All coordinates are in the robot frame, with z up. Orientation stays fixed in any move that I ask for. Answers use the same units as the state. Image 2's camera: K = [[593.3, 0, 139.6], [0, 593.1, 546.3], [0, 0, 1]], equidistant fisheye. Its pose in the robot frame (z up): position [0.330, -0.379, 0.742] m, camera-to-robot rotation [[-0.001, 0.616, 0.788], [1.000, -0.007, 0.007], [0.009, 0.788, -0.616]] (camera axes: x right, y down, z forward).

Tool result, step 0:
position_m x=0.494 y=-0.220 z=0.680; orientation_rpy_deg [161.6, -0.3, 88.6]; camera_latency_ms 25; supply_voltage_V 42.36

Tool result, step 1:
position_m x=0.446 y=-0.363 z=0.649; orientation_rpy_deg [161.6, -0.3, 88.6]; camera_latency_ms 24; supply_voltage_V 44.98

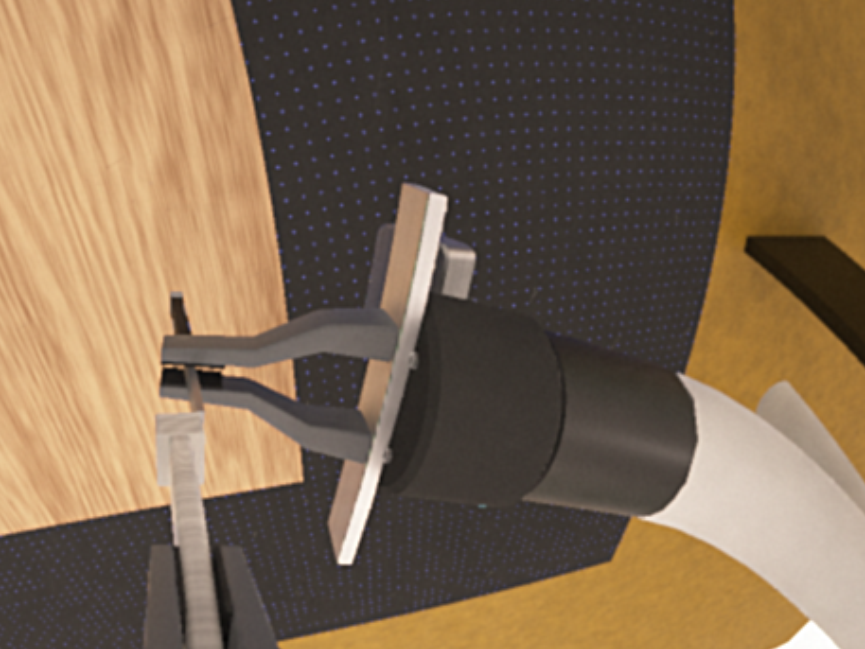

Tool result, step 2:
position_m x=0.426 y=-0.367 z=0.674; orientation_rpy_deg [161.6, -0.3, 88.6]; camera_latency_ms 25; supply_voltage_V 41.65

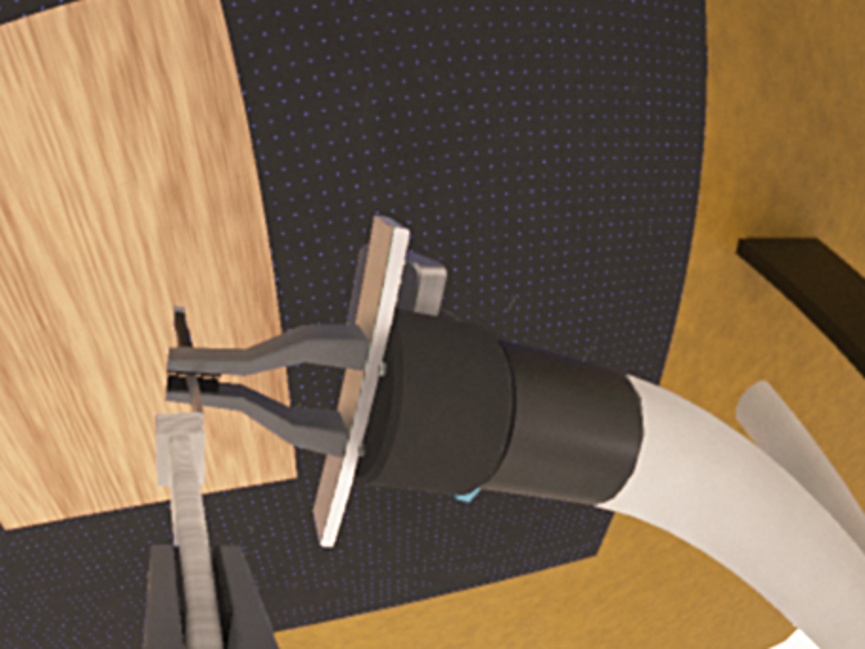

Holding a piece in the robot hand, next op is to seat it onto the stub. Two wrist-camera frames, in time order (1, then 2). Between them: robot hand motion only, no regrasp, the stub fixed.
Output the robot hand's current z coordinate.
0.674 m

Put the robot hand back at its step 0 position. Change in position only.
x=0.068 y=0.147 z=0.006
